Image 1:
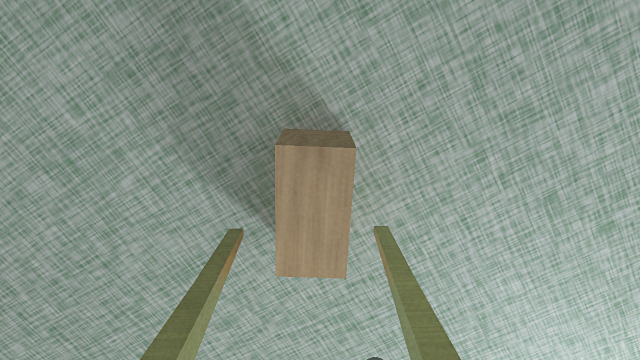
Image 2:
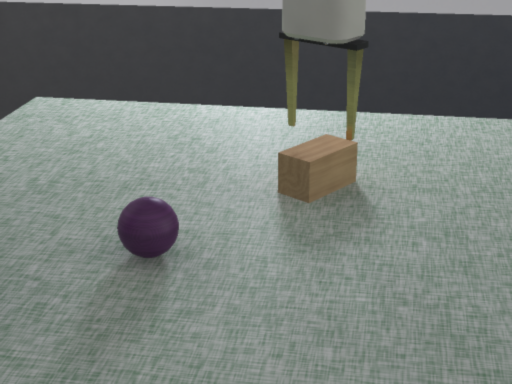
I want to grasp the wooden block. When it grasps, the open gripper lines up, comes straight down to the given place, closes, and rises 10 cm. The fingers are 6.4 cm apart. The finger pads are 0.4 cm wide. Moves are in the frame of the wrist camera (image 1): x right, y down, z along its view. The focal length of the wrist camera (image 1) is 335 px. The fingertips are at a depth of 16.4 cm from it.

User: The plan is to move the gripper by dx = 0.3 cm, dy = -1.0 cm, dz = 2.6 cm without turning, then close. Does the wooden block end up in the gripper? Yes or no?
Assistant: Yes

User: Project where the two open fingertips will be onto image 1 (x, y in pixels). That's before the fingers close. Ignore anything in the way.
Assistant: (258, 206) and (370, 204)

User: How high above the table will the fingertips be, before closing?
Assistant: 3.1 cm
